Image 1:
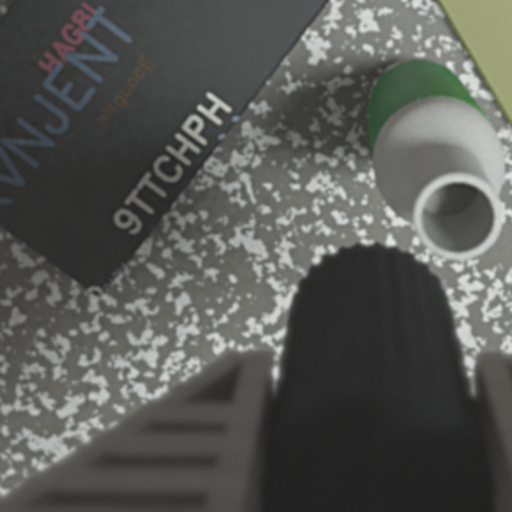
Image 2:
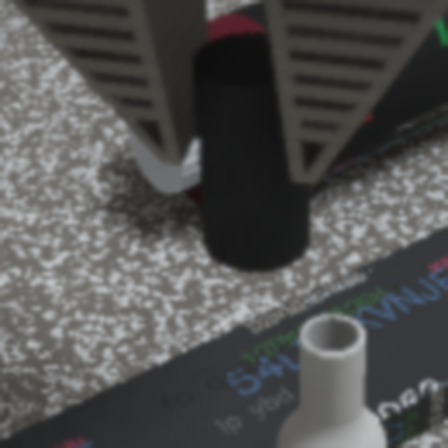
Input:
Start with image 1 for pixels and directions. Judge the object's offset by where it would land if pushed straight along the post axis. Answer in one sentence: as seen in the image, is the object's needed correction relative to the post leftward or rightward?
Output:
Its needed correction is rightward.
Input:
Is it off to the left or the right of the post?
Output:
left
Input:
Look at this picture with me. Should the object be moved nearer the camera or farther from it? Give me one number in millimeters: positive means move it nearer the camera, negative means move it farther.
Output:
+2 mm
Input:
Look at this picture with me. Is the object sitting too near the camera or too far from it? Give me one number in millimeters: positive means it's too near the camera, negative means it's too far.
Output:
-2 mm
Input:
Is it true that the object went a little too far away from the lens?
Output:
Yes
